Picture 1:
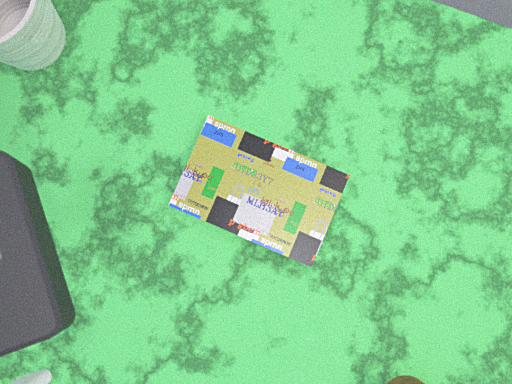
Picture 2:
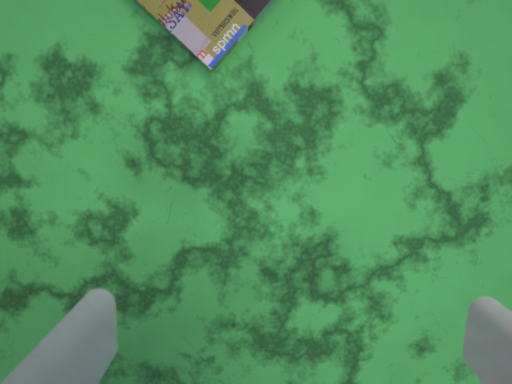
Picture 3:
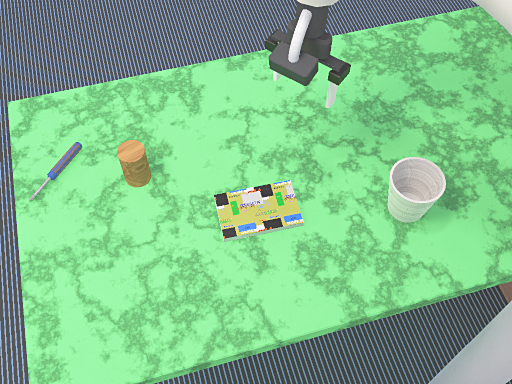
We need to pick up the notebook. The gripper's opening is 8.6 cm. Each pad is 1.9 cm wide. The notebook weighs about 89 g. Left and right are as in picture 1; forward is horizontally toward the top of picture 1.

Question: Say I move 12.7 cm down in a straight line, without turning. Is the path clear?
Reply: Yes.
